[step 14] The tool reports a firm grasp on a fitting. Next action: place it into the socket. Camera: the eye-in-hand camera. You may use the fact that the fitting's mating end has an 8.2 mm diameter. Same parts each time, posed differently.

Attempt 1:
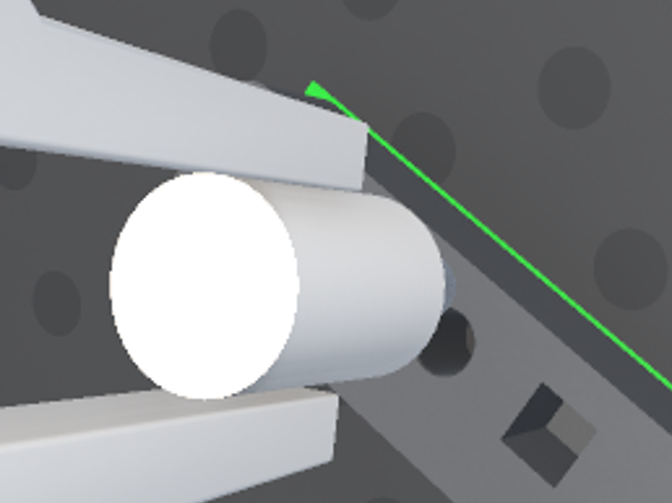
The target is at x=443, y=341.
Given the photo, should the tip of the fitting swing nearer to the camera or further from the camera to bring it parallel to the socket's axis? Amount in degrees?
0.0°
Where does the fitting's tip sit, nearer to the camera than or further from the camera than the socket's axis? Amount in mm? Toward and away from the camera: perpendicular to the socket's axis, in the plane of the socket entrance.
3 mm nearer
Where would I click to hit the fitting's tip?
x=428, y=286
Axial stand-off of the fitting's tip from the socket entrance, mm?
7 mm

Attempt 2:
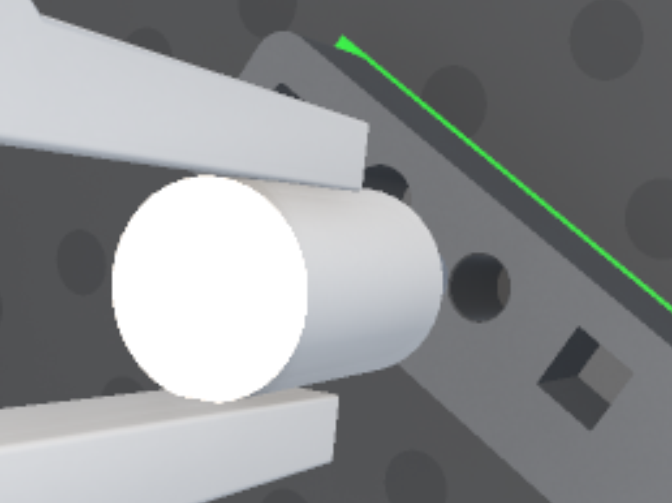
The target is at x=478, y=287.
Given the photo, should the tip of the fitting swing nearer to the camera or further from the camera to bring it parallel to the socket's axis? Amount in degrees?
2.1° nearer
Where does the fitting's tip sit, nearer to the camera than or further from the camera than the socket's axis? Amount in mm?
3 mm further
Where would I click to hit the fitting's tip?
x=420, y=276
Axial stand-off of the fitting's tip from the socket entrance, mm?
10 mm

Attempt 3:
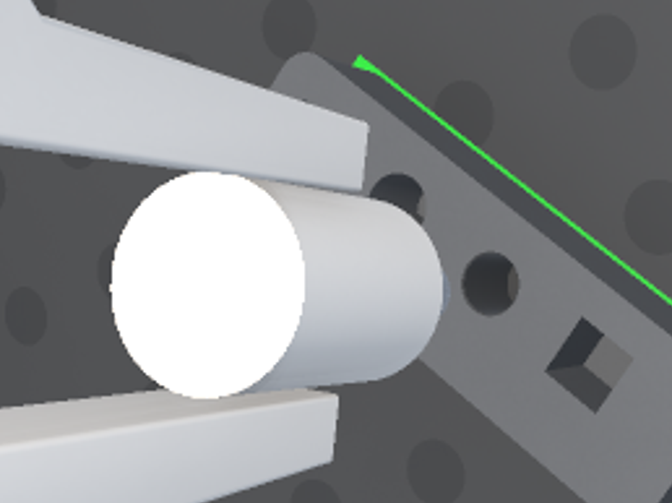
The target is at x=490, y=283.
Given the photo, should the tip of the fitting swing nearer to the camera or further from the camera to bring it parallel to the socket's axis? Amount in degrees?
2.1° nearer
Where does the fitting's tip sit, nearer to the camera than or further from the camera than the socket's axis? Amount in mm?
2 mm nearer
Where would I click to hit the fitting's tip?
x=422, y=292
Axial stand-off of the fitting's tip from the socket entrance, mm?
22 mm
